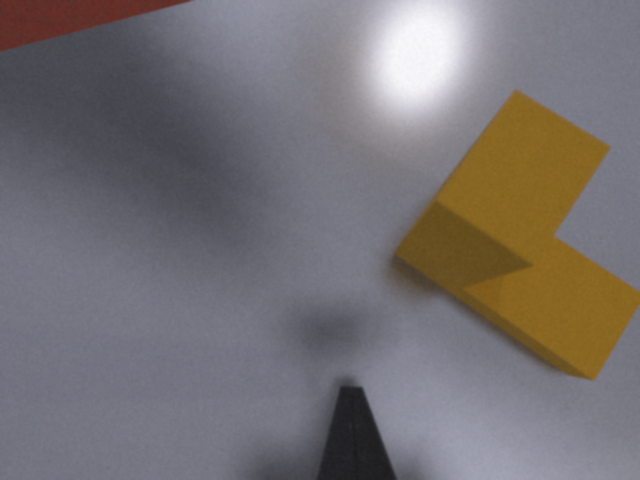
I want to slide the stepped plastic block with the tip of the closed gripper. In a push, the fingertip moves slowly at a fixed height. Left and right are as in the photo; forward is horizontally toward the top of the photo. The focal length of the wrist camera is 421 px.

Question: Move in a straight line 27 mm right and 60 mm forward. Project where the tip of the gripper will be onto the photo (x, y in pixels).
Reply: [424, 220]

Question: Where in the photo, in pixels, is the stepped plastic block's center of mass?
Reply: [497, 240]

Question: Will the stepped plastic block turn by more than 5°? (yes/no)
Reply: yes
